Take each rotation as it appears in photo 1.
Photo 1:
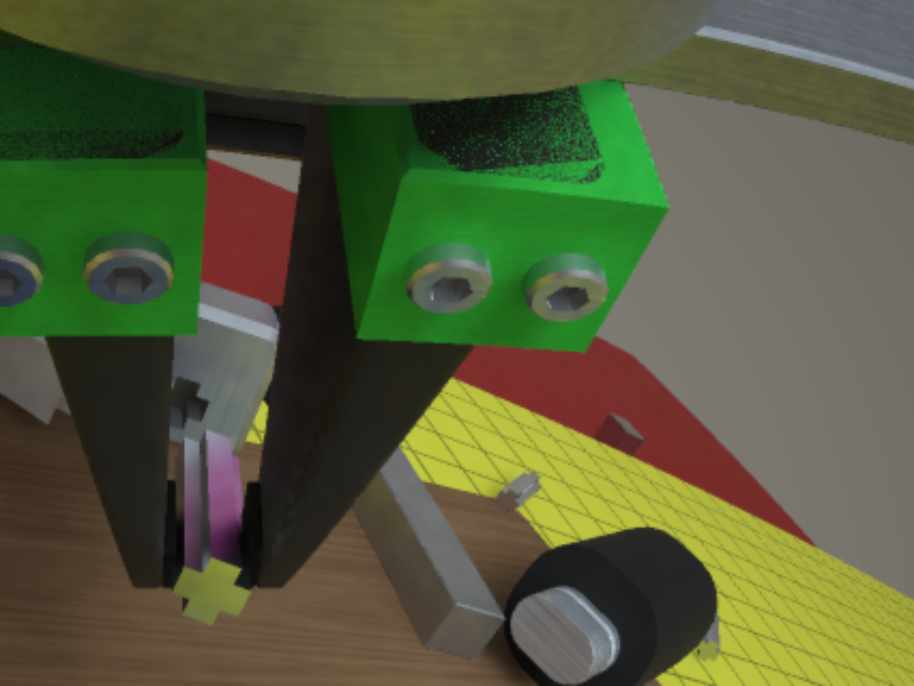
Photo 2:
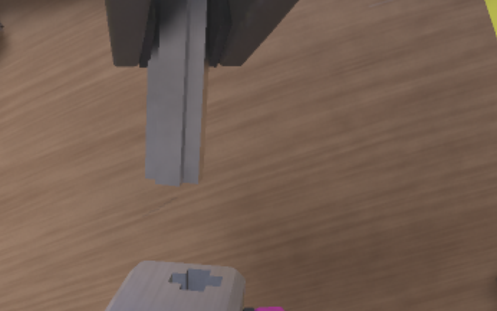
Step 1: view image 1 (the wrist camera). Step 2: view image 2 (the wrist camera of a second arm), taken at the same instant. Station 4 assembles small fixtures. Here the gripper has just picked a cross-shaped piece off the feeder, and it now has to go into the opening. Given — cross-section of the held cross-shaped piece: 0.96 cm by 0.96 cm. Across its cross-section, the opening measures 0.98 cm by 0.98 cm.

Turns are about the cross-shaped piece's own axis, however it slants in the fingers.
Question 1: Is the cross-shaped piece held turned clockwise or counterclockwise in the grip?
Clockwise
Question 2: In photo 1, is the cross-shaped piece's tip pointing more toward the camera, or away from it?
Away
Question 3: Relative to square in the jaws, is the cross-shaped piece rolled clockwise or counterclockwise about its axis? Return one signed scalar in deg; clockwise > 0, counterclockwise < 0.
+22
